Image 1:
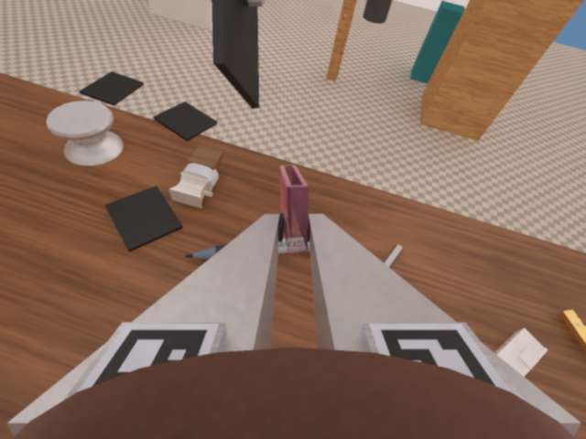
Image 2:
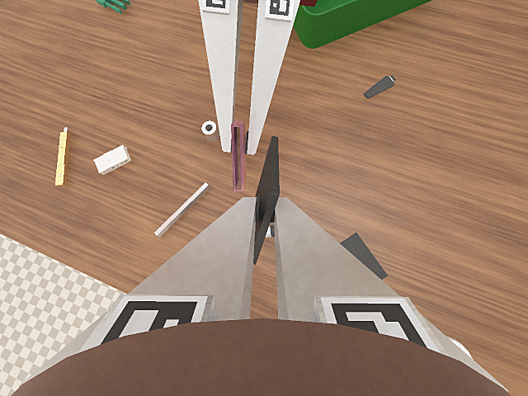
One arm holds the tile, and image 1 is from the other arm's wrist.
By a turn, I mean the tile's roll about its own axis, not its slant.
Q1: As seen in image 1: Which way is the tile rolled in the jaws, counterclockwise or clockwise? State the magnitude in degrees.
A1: 13 degrees counterclockwise

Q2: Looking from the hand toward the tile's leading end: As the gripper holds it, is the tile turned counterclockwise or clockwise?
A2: Clockwise
